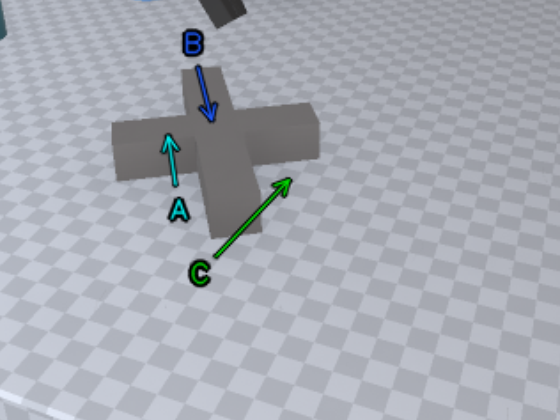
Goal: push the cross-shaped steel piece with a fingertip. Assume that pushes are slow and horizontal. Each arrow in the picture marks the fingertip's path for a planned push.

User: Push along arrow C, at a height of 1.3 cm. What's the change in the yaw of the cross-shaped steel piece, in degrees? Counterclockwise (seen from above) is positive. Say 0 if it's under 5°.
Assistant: 25
